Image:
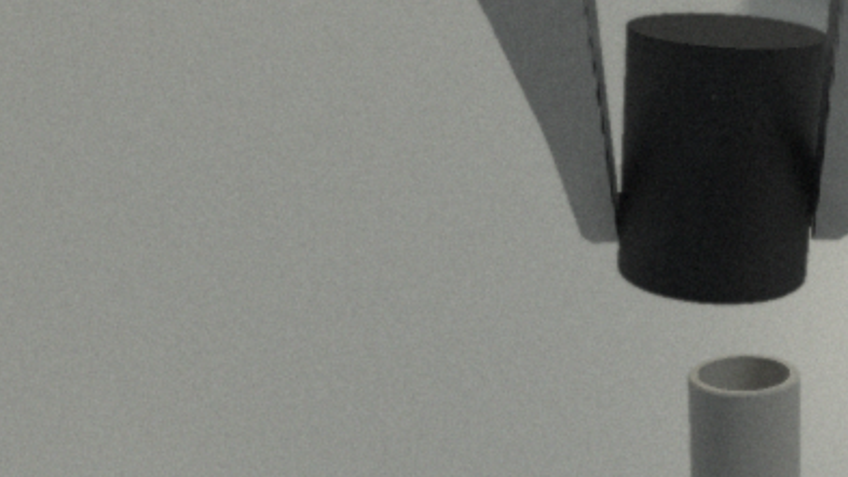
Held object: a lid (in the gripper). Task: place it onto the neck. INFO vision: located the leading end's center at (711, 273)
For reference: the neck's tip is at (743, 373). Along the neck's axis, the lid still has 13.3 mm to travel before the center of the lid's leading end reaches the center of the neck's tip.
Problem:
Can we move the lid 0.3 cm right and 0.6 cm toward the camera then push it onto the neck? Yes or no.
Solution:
No. That move goes the wrong way. Tilt the lid's tail end 5° left, pivoting on its leading end. Move the lid 0.3 cm right and 0.6 cm away from the camera. Then slide it straight on.
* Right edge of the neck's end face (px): (800, 371)
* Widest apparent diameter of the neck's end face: 113 px
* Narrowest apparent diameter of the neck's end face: 42 px
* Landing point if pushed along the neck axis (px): (714, 395)
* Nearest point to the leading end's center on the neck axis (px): (741, 254)
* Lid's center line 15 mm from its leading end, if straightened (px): (708, 125)
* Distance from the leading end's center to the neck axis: 0.7 cm
